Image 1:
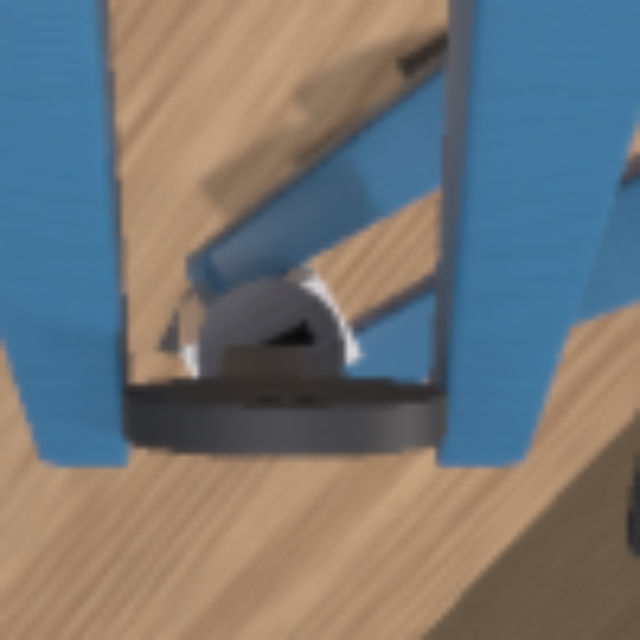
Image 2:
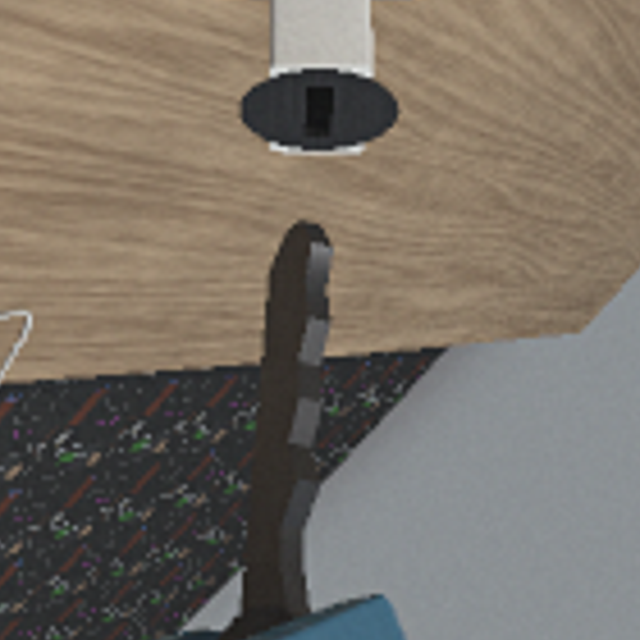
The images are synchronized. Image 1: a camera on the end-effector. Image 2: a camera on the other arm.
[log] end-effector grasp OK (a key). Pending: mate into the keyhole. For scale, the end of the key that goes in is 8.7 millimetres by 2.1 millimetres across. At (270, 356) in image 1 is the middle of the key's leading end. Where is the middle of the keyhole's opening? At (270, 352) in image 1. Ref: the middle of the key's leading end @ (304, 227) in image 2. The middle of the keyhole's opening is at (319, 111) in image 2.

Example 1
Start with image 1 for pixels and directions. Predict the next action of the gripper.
Tilt the key's back end 2° toward the bottom of the picture, pivoting on its tip. Twist it 28° anticlockwise, as seen from its back end. Move the key 0.1 cm to the right and 0.1 cm toward the bottom of the picture. Then slide it straight in.
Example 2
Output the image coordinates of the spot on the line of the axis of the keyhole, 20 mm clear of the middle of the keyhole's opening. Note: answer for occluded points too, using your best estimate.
(283, 380)
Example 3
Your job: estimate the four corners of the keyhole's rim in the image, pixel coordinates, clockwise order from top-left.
(224, 363), (305, 319), (317, 341), (236, 385)
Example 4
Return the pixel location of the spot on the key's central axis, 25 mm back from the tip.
(277, 384)
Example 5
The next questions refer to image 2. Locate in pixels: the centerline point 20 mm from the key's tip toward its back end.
(289, 448)
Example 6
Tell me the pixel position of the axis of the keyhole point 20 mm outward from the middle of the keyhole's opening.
(319, 315)
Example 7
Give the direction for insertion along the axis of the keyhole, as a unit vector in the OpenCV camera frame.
[0.06, -0.90, 0.43]
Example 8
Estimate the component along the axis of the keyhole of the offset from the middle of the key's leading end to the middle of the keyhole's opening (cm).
1.2
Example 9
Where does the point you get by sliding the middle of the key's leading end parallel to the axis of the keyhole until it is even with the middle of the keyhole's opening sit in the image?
(304, 111)
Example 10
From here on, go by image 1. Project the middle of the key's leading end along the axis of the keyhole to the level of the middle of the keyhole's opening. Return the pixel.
(264, 341)
